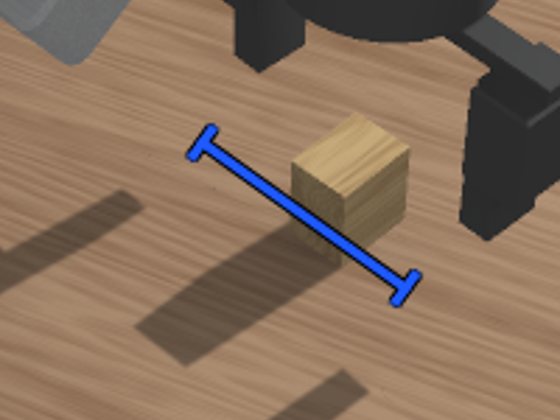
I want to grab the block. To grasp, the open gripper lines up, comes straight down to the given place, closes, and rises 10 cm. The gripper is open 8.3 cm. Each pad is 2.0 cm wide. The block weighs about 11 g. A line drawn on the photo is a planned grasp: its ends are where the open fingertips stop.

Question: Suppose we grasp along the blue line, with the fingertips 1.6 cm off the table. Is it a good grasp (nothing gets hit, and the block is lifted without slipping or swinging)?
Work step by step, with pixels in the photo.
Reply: Open fingertips: (202, 142) and (405, 288)
Way in: clear.
The fingers overlap it by 1.4 cm from their tips.
Width at the pads: 2.1 cm
Once gripped, the pads press on it head-on.
Weight: about 11 g
Center of mass: (349, 190), 1.3 cm horizontally from the middle of where it's gripped
The pads can hold that.
Answer: Yes.
